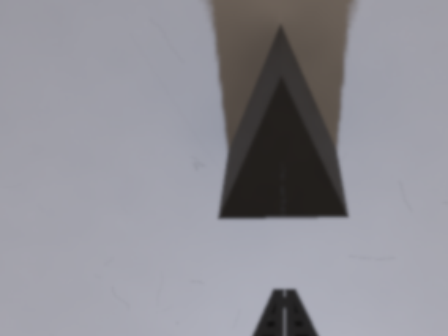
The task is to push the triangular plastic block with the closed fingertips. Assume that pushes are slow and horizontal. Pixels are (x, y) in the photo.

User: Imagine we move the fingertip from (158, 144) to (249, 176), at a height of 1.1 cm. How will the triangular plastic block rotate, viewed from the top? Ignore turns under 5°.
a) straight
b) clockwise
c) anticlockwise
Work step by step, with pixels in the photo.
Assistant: In the photo, it goes mostly right.
The center of mass is at (282, 142). Projected to the push's height, it's at (282, 134).
The push's line passes below the center of mass.
Pushing right, below the center of mass, turns it counterclockwise.
Answer: c
